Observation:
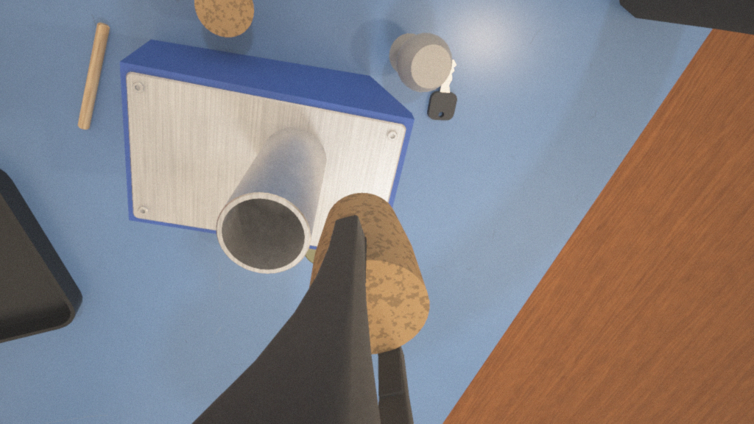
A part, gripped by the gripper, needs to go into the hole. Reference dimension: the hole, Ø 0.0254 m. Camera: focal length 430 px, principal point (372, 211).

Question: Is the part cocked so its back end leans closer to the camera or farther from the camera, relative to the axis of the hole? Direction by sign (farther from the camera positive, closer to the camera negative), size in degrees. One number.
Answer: +2

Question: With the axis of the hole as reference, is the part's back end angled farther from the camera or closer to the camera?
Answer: Farther

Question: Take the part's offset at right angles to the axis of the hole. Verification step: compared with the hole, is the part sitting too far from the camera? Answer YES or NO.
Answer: NO

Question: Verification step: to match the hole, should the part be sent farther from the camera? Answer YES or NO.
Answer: YES

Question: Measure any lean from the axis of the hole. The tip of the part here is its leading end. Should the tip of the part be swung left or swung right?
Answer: It should be swung right.

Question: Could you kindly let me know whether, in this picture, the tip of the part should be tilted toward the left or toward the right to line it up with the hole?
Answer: The tip should be tilted toward the right.
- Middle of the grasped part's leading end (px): (361, 224)
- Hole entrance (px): (263, 235)
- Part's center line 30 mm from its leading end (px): (366, 291)
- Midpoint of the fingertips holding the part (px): (372, 291)
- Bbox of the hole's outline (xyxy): [221, 198, 304, 269]
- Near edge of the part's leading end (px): (370, 193)
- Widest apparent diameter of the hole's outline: 84 px
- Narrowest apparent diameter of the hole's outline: 70 px
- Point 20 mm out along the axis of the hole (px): (248, 273)
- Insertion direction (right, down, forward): [-0.02, -0.45, 0.89]
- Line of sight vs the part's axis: 31°
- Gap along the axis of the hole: 0.72 cm
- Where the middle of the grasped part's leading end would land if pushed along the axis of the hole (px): (361, 212)
